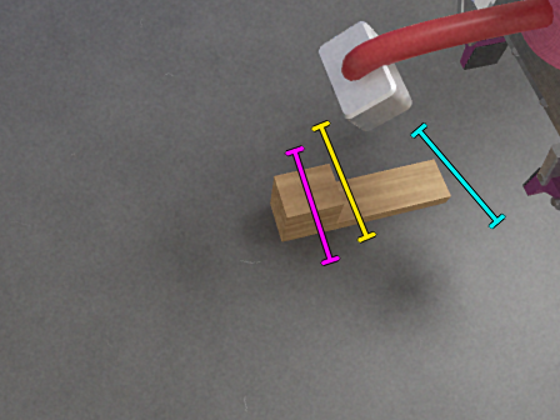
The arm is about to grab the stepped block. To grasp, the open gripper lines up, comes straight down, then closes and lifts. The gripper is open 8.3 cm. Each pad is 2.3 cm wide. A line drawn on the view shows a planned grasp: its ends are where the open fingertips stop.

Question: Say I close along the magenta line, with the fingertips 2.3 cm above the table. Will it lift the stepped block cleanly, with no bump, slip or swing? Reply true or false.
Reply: true
